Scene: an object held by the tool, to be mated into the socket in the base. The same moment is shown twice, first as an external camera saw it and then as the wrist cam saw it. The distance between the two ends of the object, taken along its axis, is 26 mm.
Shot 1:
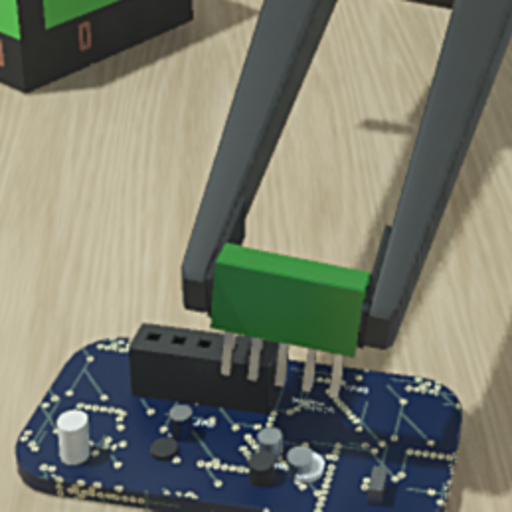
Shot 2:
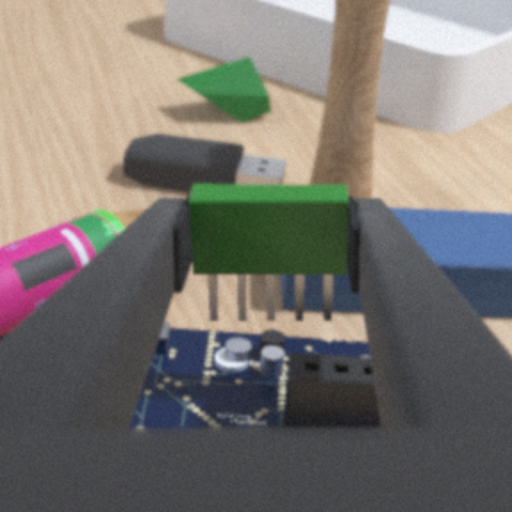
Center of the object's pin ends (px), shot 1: [280, 382]
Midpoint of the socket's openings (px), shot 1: [205, 342]
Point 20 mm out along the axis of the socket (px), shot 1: [202, 257]
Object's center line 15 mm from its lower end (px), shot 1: [288, 316]
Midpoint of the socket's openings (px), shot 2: [370, 369]
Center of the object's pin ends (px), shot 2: [271, 318]
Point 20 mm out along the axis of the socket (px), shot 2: [384, 269]
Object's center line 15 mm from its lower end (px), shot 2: [270, 247]
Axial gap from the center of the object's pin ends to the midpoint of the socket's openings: 2 mm
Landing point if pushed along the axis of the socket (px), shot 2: [270, 328]
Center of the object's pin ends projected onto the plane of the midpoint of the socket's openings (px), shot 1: [280, 391]
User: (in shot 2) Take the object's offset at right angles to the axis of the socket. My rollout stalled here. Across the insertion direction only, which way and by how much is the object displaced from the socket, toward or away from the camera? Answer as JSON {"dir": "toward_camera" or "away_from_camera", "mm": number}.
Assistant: {"dir": "away_from_camera", "mm": 9}
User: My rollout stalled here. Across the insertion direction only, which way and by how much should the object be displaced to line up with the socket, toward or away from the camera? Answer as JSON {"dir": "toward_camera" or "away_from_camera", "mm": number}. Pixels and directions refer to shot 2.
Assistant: {"dir": "toward_camera", "mm": 9}
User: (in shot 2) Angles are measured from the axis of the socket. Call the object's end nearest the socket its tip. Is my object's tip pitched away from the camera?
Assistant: Yes.
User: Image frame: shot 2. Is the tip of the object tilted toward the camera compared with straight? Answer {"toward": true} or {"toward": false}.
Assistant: {"toward": false}
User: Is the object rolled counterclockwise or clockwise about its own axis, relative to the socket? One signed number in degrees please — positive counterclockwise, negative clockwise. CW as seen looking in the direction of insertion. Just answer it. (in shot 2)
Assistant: 0
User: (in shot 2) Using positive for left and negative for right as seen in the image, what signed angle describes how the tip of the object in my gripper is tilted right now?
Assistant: -5°
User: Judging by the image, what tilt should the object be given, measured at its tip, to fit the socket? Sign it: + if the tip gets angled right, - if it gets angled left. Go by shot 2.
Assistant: -5°
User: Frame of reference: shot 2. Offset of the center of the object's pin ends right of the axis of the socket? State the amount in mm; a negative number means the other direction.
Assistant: -18
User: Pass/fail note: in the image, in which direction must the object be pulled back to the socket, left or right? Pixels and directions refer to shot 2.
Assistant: Right
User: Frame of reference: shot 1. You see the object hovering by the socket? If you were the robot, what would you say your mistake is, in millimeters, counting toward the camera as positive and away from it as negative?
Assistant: +15 mm
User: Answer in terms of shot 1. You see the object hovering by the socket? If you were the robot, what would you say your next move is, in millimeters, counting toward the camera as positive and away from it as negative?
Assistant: -15 mm
